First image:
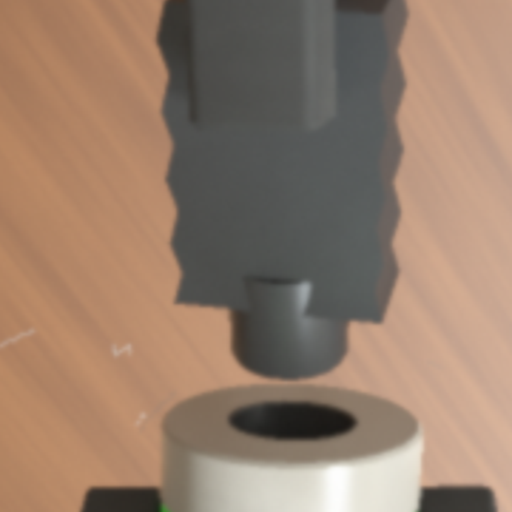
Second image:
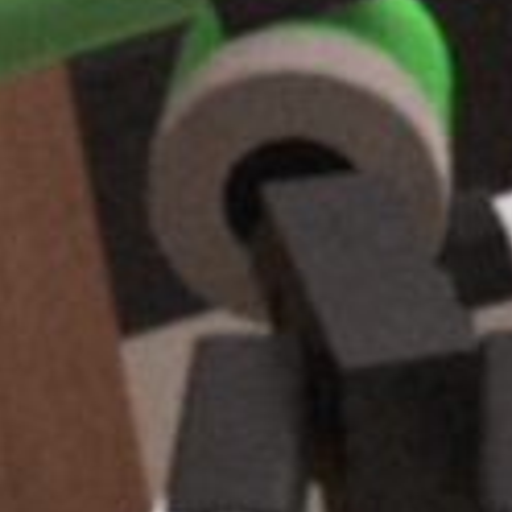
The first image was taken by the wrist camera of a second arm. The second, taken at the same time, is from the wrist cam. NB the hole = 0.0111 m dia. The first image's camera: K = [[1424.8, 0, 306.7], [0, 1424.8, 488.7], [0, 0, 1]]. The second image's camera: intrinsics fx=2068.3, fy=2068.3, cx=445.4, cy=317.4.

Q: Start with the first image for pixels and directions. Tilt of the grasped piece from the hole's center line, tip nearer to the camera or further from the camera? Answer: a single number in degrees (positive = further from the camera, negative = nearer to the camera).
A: 15

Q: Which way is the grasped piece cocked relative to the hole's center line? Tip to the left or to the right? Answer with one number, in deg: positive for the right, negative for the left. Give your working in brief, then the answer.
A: Tip at (289, 351)
10 mm back along its center line: (288, 246)
If it were straight, that would be at (292, 236)
The difference has a component of 4.3 px to the left
At about 11.99 px/mm, that's 4.3 / 11.99 = 0.4 mm
Its back end leans asin(0.4 / 10) = 2° that way, so its tip points to the right
Final answer: 2

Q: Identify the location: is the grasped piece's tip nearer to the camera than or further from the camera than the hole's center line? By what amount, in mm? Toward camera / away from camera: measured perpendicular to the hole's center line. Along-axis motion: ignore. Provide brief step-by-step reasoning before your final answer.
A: The first image: tip at (289, 351), hole at (292, 420)
The second image: tip at (314, 247), hole at (296, 204)
Let g be the gap along the axis, d the offset away from the first image's camera, and s the offset to the right in the first image
s ≈ -0.4 mm
In the first image it looks 6.0 mm out along the axis: 0.95 g + 0.31 d = 6.0
In the second image it looks 1.8 mm across the axis (right is positive): -0.92 d - 0.38 s = 1.8
Solving: g = 6.9 mm, d = -1.8 mm
Final answer: nearer, 1.8 mm
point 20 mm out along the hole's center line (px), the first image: (298, 195)
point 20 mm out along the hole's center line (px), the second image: (276, 338)
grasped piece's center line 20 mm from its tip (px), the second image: (375, 380)
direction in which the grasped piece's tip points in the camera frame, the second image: [-0.26, -0.47, 0.84]
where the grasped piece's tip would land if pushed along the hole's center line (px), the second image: (319, 204)
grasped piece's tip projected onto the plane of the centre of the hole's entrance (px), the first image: (287, 426)

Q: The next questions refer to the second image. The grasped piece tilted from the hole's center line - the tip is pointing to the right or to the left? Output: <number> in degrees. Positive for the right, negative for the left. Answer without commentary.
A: -15

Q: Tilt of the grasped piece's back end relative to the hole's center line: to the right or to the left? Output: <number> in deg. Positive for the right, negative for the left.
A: 15

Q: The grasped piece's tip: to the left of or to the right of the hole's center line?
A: right

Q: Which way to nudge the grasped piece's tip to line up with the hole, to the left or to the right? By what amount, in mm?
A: left, 1.8 mm
